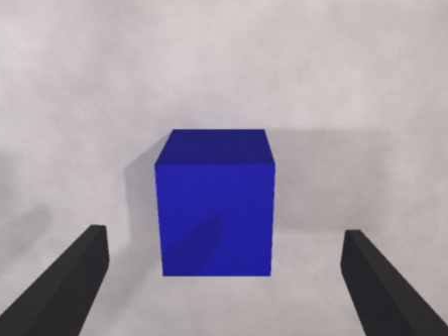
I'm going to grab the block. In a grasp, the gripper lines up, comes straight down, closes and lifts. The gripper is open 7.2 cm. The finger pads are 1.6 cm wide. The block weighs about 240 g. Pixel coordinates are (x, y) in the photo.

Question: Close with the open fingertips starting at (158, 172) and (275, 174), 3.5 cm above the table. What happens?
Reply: It's held firmly, and lifts cleanly.
